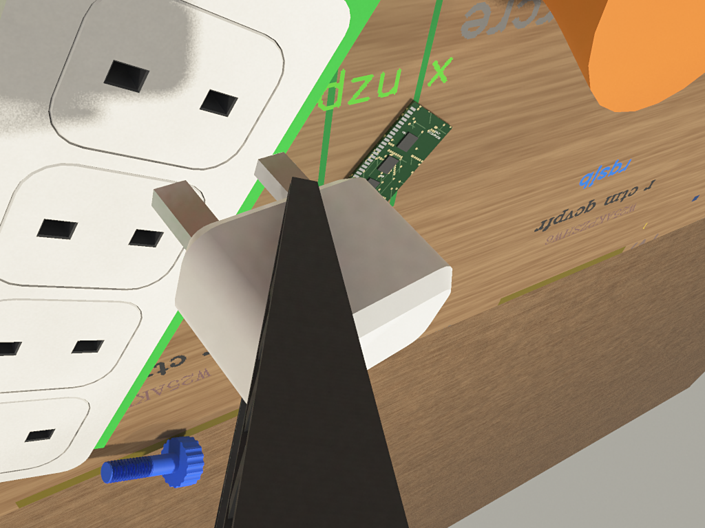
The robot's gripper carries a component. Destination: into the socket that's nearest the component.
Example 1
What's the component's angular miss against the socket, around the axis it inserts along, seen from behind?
20.6 degrees counterclockwise
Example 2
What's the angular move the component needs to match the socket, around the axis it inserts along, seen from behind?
20.6 degrees clockwise
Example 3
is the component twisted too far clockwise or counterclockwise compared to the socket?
counterclockwise
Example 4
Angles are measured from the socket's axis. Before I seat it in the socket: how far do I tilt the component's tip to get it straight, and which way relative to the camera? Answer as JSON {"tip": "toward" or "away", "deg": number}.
{"tip": "away", "deg": 9.8}
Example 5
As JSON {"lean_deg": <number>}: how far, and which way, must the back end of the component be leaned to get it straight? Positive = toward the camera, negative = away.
{"lean_deg": 9.8}
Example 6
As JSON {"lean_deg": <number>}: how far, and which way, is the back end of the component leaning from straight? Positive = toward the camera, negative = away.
{"lean_deg": -9.8}
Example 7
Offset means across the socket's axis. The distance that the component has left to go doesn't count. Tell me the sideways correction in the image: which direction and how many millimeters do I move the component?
Right, 1.5 mm
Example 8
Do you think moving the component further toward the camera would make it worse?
Yes
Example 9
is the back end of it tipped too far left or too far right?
right
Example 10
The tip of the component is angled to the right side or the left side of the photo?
It is angled to the left side.
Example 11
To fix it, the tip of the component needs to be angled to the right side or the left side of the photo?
It needs to be angled to the right side.
